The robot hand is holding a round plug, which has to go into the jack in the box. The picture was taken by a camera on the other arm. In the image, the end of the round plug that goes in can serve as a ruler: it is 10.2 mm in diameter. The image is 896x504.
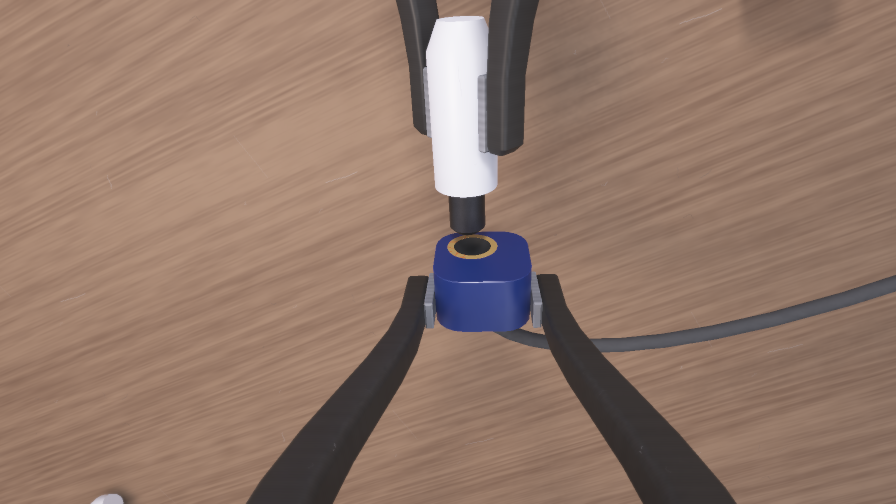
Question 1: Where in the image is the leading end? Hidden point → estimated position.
(467, 229)

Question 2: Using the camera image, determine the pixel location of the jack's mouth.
(472, 246)

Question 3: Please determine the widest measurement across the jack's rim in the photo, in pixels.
37 px

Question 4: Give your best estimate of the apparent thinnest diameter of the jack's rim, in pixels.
18 px

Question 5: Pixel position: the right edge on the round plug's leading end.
(480, 228)

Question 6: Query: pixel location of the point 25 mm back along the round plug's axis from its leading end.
(464, 145)

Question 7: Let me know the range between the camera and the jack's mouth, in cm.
14.6 cm

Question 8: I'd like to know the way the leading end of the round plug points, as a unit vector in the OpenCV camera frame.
[0.05, 0.86, 0.51]

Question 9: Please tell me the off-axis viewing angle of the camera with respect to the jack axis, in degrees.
61°

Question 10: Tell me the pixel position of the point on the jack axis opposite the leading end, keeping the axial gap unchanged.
(472, 233)

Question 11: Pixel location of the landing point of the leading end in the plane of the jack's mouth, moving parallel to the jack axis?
(468, 242)

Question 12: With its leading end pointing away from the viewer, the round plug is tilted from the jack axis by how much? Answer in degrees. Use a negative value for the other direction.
1

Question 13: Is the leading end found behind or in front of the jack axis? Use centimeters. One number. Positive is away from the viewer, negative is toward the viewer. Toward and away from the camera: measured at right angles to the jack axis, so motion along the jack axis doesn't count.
0.25
